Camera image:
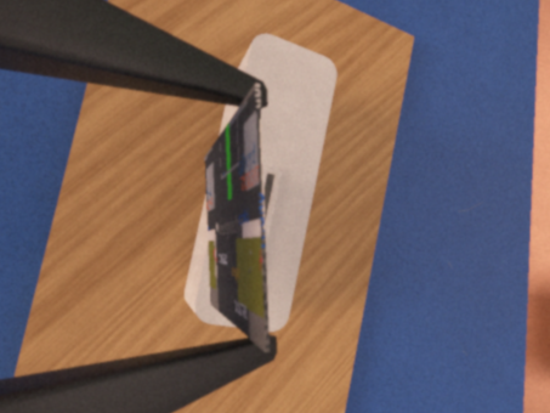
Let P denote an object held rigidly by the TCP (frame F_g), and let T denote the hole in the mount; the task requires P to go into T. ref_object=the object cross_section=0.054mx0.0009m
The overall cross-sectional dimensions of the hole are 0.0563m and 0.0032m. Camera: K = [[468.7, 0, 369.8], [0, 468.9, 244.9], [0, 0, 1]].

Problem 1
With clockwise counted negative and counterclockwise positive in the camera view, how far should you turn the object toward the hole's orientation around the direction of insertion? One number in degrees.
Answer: -14°
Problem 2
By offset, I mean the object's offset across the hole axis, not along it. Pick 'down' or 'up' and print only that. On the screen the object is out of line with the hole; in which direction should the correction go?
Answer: down
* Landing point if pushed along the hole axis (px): [205, 231]
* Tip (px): [208, 230]
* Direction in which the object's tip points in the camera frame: [-0.44, 0.00, 0.90]
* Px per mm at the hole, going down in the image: 2.5
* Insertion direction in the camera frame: [-0.44, 0.00, 0.90]
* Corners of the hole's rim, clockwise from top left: [267, 172], [275, 174], [247, 309], [239, 308]
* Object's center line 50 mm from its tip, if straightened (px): [232, 225]
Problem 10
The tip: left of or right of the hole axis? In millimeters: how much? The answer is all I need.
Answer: Left, 20.3 mm
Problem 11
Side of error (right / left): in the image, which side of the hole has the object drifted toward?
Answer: Left
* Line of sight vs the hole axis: 12°
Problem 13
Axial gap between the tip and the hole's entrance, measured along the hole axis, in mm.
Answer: Unclear when looking along the axis: about 0 to 20 mm. A side view would settle it.
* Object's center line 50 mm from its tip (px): [232, 225]
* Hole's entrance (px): [257, 240]
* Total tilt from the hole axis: 0°
